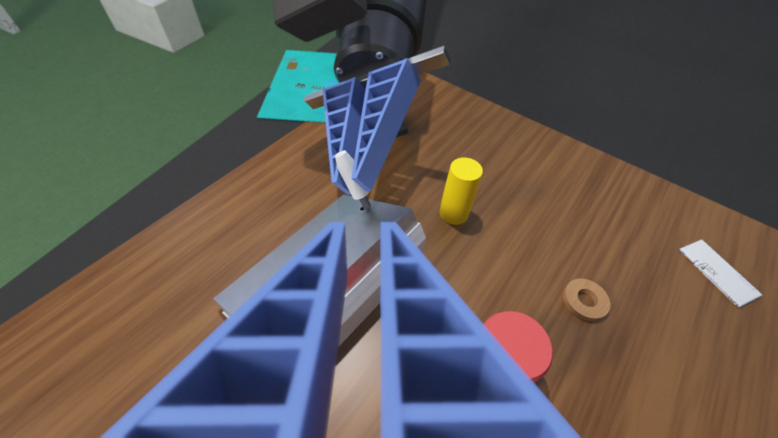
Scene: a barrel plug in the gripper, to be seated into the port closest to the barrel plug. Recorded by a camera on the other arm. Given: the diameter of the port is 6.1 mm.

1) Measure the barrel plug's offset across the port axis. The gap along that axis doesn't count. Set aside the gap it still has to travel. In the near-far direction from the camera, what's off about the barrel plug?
It's too near the camera.
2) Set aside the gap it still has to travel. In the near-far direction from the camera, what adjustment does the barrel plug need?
Move it farther from the camera.
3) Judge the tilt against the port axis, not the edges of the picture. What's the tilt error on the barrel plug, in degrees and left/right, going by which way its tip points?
2° right
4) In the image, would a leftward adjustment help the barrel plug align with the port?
Yes
